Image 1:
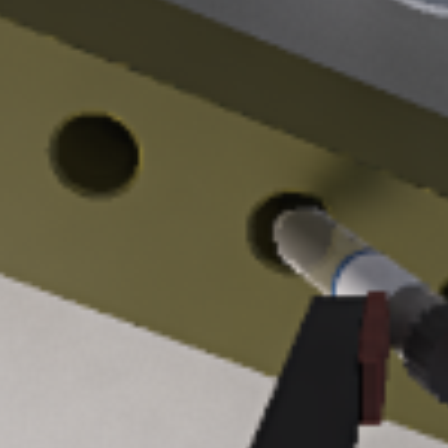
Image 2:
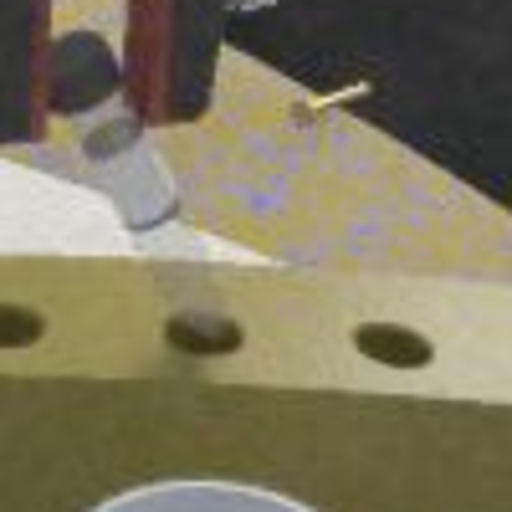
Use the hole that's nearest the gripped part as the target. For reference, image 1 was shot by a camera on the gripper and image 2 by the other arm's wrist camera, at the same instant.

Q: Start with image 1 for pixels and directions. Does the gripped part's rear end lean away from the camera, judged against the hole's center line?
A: No
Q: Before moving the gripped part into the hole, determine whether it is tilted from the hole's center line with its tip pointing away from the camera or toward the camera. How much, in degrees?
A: Away, 10°
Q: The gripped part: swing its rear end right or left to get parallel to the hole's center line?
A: Left
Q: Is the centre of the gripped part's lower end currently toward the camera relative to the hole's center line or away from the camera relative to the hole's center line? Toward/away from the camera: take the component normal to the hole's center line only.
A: Toward
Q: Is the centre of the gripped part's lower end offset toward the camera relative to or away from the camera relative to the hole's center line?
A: Toward
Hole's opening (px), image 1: [292, 232]
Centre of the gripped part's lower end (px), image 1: [283, 220]
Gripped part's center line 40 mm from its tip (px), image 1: [425, 330]
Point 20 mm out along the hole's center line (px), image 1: [274, 292]
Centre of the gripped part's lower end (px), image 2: [216, 334]
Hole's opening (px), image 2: [202, 332]
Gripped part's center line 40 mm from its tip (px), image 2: [98, 115]
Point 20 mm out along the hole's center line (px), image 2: [216, 204]
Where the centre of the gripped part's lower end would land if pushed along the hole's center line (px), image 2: [215, 338]
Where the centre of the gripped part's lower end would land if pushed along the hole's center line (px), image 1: [284, 218]
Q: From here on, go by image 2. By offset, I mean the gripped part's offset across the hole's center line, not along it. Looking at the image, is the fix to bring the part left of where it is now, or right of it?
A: The fix is to bring it left.
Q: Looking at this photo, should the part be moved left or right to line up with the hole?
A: It should be moved left.
